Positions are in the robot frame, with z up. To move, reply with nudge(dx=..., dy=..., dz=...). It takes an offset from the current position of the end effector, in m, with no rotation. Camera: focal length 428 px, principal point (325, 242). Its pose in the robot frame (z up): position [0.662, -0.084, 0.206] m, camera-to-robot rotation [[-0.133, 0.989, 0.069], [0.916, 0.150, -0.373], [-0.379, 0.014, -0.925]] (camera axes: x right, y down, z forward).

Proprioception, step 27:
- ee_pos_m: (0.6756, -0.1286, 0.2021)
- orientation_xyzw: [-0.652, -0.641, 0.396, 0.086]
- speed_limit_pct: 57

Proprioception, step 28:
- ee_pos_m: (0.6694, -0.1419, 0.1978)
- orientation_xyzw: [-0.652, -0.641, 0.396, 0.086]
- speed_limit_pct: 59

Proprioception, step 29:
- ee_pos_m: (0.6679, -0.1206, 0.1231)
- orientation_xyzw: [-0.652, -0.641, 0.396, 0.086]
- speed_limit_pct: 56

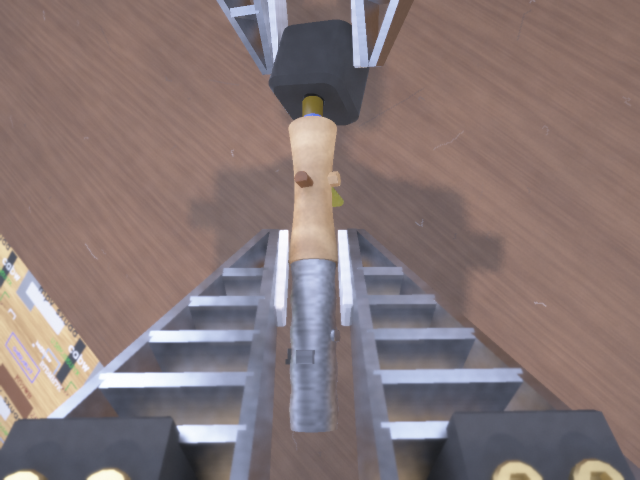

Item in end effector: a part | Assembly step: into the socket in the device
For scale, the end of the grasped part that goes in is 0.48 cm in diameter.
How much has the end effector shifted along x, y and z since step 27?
(-0.0077, 0.0080, -0.0790)
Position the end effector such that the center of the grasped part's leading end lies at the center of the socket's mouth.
nudge(dx=-0.0009, dy=-0.0008, dz=-0.0022)
